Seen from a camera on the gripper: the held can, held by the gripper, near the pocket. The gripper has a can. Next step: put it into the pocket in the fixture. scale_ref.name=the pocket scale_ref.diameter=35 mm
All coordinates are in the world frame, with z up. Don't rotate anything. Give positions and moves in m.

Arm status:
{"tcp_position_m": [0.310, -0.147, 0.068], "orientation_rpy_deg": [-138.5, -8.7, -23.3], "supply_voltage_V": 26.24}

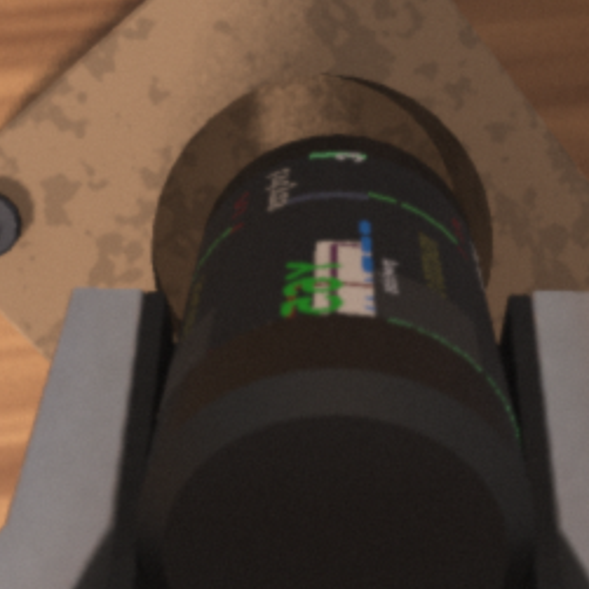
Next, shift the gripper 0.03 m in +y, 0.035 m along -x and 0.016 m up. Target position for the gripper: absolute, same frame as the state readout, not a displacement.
[0.275, -0.117, 0.084]
